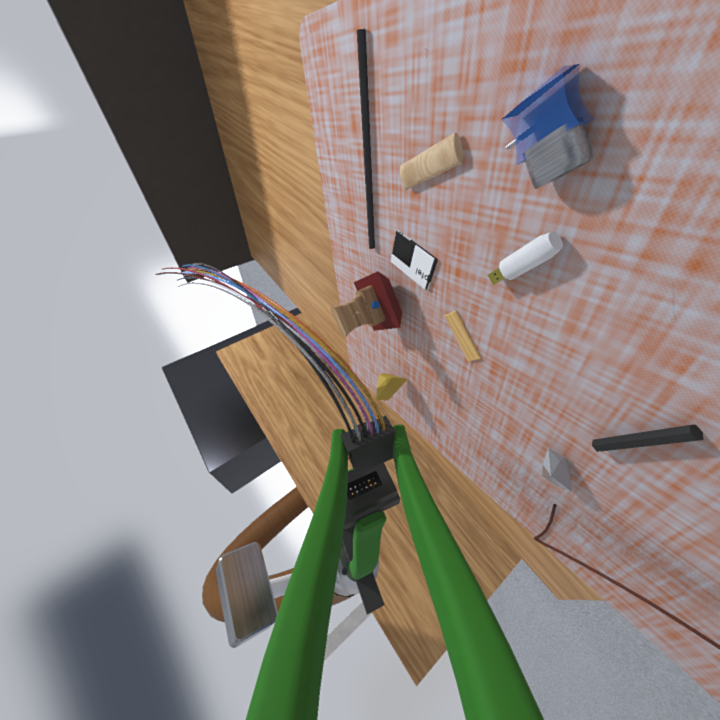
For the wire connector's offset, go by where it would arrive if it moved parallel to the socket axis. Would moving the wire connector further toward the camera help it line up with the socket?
Yes
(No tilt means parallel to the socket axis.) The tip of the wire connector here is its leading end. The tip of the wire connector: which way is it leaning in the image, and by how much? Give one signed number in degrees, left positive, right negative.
-2°
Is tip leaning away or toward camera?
toward
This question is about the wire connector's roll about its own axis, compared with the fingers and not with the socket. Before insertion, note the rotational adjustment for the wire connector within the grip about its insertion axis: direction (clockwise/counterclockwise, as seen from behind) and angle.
Clockwise, 20°
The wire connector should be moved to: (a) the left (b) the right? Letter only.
a
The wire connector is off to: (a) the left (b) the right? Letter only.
b
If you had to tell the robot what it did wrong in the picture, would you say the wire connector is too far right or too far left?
I'd say it's too far right.
